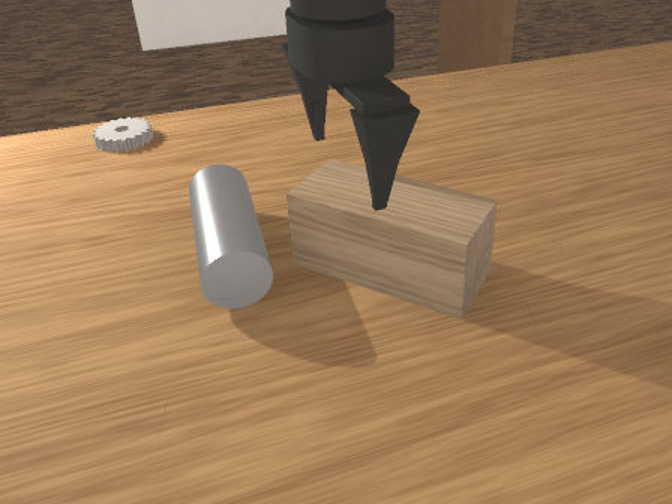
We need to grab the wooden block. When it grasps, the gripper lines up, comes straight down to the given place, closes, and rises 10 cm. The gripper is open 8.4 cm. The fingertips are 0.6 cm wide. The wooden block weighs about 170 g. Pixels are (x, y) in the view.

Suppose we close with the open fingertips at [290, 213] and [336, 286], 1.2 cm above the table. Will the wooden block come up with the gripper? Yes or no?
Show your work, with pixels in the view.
Way in: clear.
The fingers overlap it by 4.0 cm from their tips.
They meet a corner or a slope.
That's too steep for friction to hold.
Answer: No
